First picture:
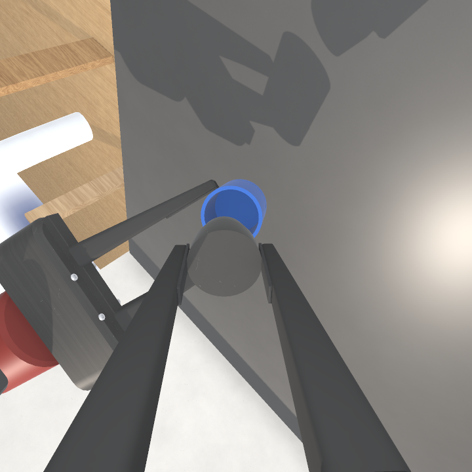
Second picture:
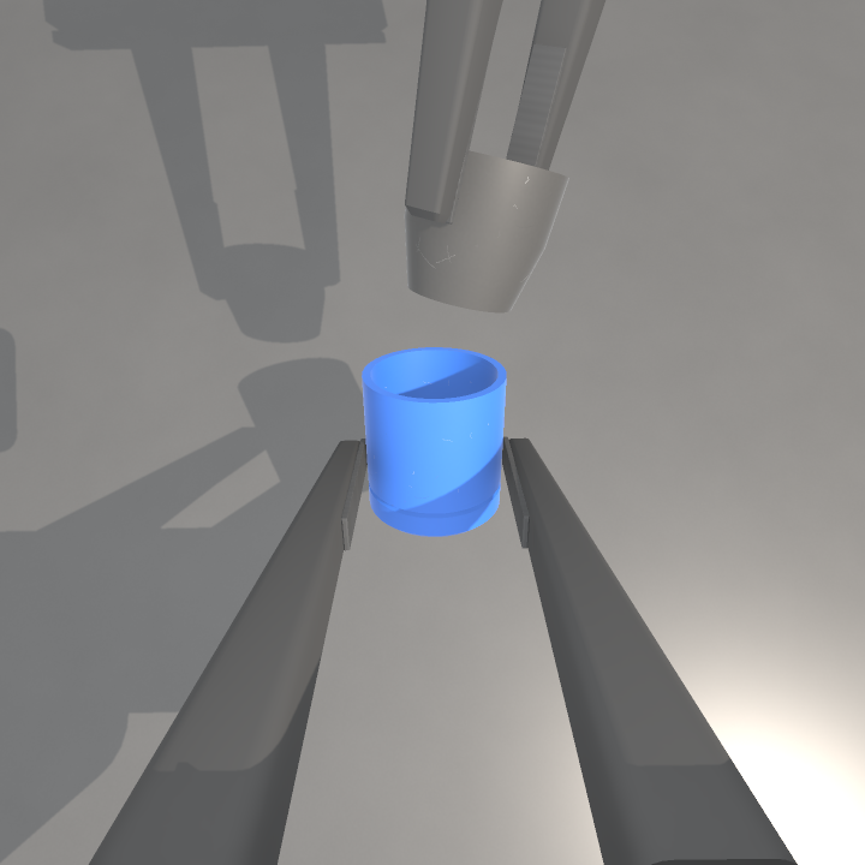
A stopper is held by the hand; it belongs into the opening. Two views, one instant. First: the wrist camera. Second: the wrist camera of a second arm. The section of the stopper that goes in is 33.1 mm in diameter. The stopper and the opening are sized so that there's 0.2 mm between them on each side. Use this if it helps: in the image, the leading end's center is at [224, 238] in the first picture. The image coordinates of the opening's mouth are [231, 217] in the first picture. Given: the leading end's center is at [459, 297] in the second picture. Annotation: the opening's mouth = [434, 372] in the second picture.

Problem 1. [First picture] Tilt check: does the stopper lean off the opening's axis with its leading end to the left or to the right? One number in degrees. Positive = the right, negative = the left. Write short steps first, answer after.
Leading end at [224, 238]
30 mm back along its center line: [224, 264]
If it were straight, that would be at [211, 255]
The difference has a component of 11.9 px to the right
At about 2.11 px/mm, that's 11.9 / 2.11 = 5.6 mm
Its rear end leans asin(5.6 / 30) = 11° that way, so its leading end points to the left
So: -11

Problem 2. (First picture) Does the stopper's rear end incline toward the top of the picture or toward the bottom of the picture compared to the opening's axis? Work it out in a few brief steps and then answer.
Leading end at [224, 238]
30 mm back along its center line: [224, 264]
If it were straight, that would be at [211, 255]
The difference has a component of 8.5 px toward the bottom of the picture
At about 2.03 px/mm, that's 8.5 / 2.03 = 4.2 mm
Its rear end leans asin(4.2 / 30) = 8° that way, so its leading end points toward the top of the picture
So: Down

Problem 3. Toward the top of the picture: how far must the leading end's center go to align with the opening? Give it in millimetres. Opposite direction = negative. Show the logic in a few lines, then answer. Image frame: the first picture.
Leading end at [224, 238], opening at [231, 217]
Gap along the axis ≈ 21.0 mm
Pushed straight in, it lands at [230, 228]
Its miss has a component of 11.8 px toward the bottom of the picture
Scale that way ≈ 1.6 px/mm
Offset = 11.8 / 1.6 = 7.4 mm
So: 7.4
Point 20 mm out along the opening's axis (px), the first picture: [225, 224]
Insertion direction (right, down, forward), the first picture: [0.15, -0.26, 0.95]
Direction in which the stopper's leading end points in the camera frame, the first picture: [-0.04, -0.40, 0.92]
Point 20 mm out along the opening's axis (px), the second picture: [434, 296]
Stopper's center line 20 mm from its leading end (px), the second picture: [479, 210]
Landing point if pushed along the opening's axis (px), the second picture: [458, 378]
